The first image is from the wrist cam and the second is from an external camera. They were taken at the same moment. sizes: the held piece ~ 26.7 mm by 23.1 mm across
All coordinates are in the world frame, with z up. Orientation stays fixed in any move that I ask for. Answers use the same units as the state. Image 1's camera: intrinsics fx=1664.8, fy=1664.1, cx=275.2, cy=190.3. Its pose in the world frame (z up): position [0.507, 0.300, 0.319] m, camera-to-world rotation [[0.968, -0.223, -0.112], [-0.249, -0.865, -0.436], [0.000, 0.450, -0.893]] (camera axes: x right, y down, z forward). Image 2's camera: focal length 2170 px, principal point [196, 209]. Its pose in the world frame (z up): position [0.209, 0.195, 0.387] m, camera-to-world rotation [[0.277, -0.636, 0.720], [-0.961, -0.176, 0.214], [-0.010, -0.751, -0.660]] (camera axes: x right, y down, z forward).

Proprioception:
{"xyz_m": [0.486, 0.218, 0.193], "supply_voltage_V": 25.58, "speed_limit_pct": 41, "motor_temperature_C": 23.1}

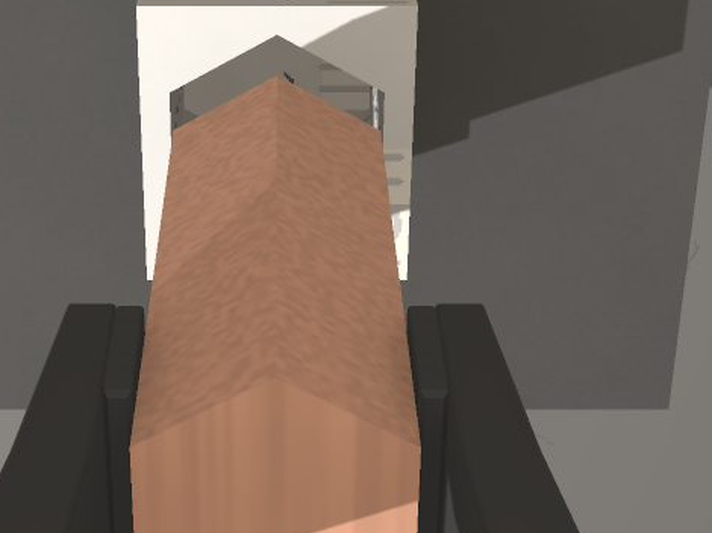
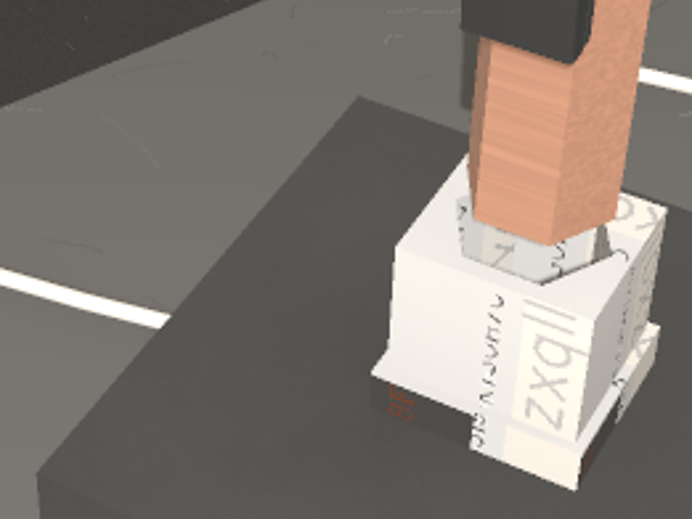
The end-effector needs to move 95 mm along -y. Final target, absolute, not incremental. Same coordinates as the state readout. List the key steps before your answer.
Now at [0.486, 0.218, 0.193]
Move by [0.000, -0.095, 0.000]
x: 0.486 + 0.000 = 0.486
y: 0.218 - 0.095 = 0.123
z: 0.193 + 0.000 = 0.193
So: [0.486, 0.123, 0.193]
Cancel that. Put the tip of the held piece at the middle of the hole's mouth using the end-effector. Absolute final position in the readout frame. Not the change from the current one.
[0.486, 0.219, 0.185]
